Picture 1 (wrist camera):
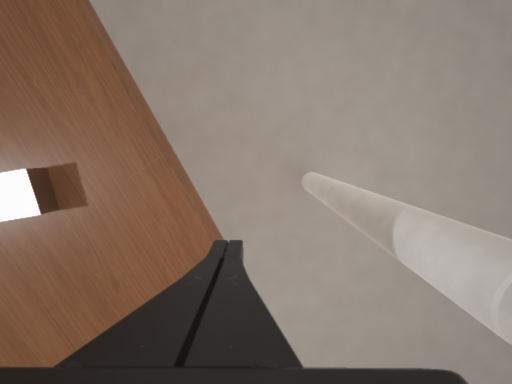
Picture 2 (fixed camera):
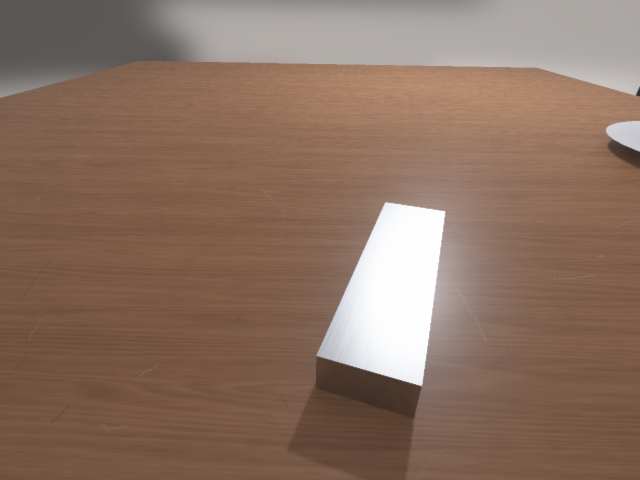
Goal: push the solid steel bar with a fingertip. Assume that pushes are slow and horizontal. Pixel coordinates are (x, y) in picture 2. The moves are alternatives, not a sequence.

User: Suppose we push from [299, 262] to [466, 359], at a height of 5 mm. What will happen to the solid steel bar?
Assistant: It slides, and turns counterclockwise by about 40° (seen from above).

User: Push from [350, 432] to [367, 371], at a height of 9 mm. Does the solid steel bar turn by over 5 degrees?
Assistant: No

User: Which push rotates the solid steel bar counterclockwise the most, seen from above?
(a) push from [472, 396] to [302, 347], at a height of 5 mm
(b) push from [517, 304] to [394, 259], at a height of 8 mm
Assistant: (b)

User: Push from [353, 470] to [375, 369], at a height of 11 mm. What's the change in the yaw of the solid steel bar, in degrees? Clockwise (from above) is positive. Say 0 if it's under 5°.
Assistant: 0

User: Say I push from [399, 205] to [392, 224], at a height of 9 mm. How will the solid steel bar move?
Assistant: It slides along with almost no turn.

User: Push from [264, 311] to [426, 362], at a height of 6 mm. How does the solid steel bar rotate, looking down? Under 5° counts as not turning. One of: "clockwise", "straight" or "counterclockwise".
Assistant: counterclockwise
